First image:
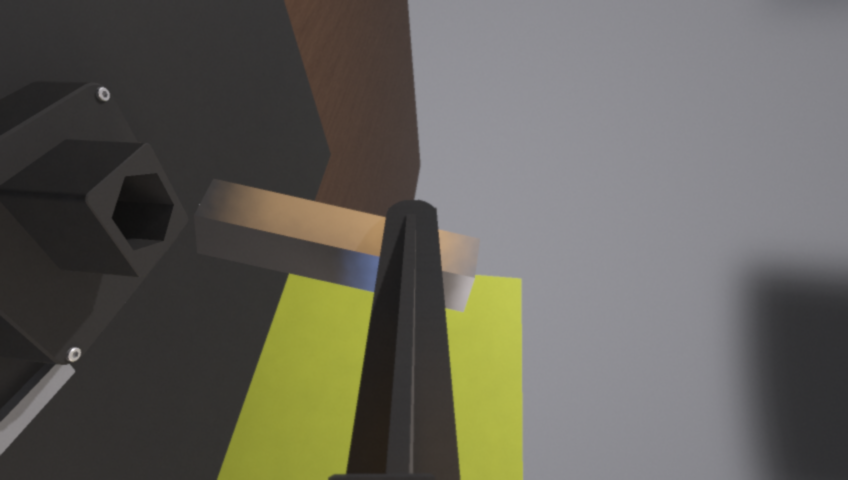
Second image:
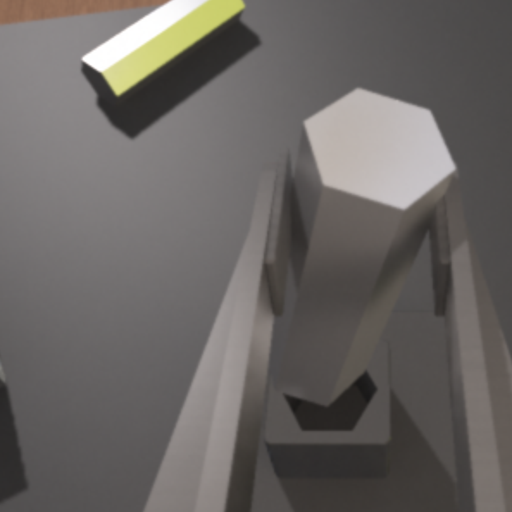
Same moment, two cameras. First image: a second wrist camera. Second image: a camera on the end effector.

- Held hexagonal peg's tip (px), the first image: (215, 216)
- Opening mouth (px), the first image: (145, 210)
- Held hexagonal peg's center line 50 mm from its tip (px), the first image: (357, 248)
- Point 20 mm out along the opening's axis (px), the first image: (197, 214)
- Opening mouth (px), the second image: (329, 389)
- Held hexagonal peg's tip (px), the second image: (314, 356)
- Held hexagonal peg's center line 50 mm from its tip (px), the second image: (344, 260)
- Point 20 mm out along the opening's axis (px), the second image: (325, 360)
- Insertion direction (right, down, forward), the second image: [0.00, 0.63, 0.77]
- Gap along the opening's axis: 30 mm
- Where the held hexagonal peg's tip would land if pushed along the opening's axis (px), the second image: (320, 398)
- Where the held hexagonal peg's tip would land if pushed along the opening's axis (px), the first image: (137, 211)
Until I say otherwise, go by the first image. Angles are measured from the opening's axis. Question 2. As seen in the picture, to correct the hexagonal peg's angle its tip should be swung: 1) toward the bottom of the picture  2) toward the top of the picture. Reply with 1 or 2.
1
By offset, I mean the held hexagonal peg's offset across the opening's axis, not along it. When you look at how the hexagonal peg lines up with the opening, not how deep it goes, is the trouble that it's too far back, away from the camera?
No
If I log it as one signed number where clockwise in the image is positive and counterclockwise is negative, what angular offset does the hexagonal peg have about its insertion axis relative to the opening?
13°
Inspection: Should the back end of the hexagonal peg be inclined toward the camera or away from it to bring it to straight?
The back end should be inclined 7° toward the camera.
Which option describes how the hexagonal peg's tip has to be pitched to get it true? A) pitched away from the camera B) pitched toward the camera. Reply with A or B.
A
